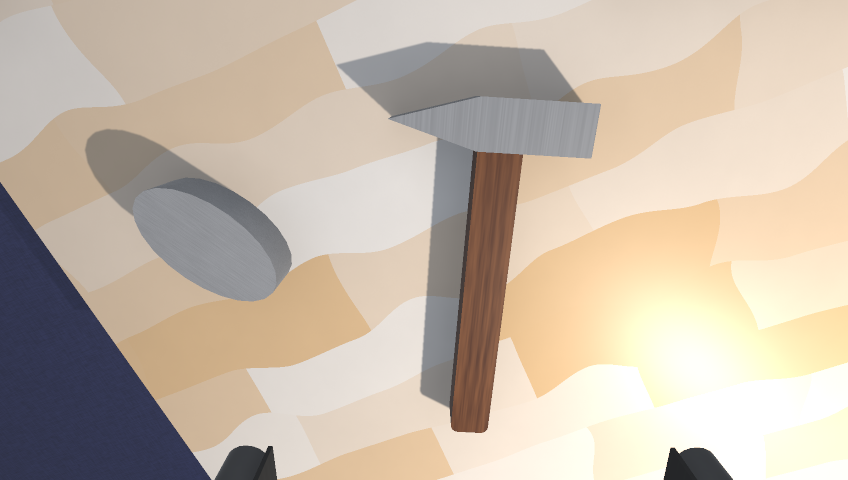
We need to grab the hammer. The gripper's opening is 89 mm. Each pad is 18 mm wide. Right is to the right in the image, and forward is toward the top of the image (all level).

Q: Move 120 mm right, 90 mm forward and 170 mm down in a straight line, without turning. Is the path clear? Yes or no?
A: Yes
